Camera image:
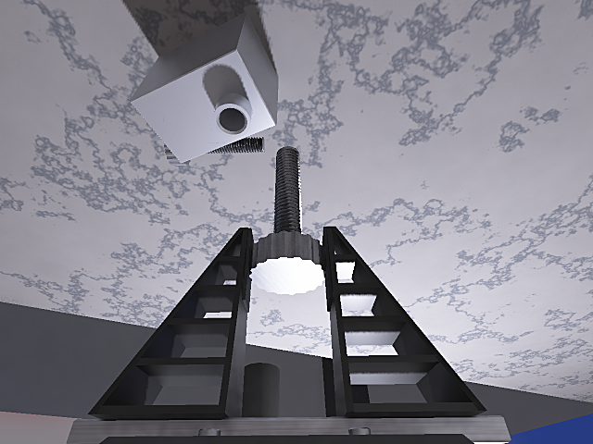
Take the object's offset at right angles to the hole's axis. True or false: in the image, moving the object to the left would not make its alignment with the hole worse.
True

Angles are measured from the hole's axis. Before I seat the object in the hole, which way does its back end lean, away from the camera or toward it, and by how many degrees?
Away from the camera, by 5 degrees.

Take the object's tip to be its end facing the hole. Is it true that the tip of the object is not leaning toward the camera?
No

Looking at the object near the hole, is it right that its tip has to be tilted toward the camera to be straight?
No

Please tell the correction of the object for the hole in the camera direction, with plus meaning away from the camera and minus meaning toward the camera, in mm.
-5 mm
